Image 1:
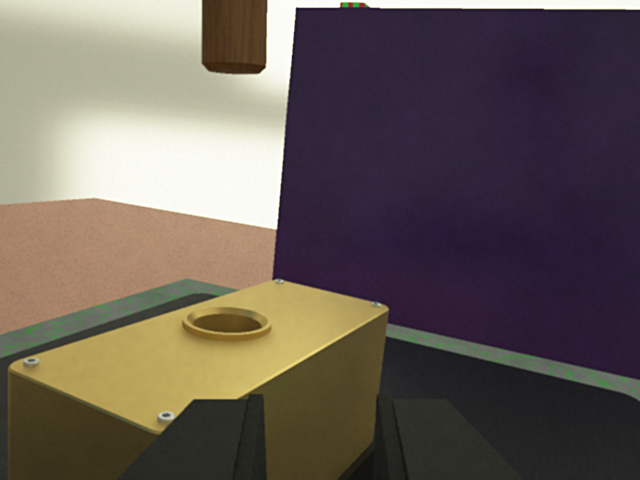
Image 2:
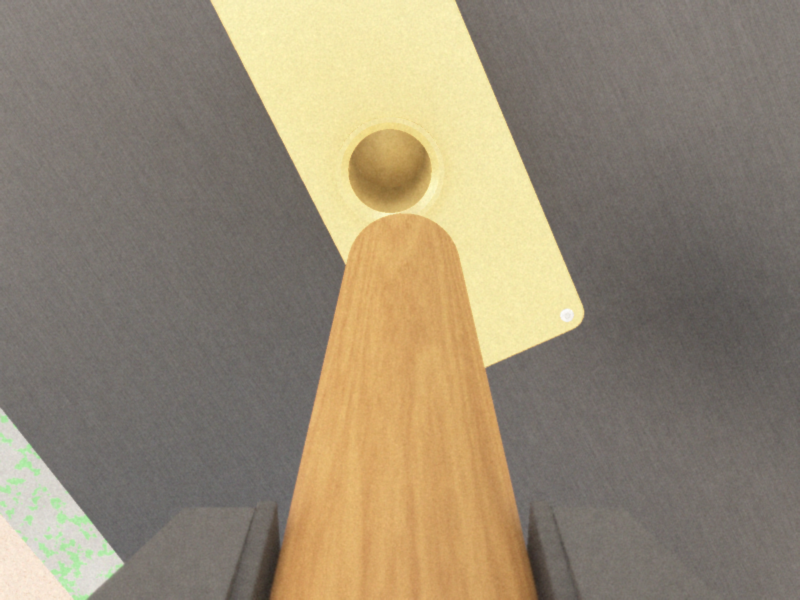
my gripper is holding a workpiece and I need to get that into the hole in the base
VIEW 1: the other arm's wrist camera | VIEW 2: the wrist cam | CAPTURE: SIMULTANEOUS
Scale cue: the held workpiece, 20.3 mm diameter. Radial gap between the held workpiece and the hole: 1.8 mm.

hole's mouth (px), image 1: x=227, y=319
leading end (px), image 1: x=234, y=72
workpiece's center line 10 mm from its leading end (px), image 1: x=234, y=39
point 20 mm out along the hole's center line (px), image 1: x=231, y=263
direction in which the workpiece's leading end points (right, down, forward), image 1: [-0.04, 0.98, 0.19]
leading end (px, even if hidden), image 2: x=403, y=264
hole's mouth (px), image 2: x=390, y=172
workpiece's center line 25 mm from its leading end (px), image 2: x=403, y=316
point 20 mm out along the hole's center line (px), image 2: x=390, y=183
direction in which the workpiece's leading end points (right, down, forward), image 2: [0.00, -0.35, 0.94]
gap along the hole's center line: 82.7 mm
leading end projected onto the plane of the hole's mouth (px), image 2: x=396, y=190
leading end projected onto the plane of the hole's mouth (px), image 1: x=217, y=322
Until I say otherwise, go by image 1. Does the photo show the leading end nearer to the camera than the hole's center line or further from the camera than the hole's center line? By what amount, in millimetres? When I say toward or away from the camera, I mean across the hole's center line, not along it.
3.9 mm nearer
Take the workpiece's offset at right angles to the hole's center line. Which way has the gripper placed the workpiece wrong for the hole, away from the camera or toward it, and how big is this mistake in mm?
Toward the camera, 3.9 mm.
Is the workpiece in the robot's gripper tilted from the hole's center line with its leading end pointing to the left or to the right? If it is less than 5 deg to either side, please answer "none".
none
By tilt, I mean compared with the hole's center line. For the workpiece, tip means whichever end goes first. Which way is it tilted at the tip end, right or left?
right
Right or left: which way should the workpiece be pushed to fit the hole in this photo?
It should be pushed to the right.
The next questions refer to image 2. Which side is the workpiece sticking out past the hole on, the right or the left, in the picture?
right
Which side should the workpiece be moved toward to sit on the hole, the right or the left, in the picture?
left
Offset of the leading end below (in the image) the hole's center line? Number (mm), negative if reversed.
5.0
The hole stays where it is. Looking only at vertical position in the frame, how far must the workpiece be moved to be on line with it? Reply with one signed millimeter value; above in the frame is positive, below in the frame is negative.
+5.0 mm
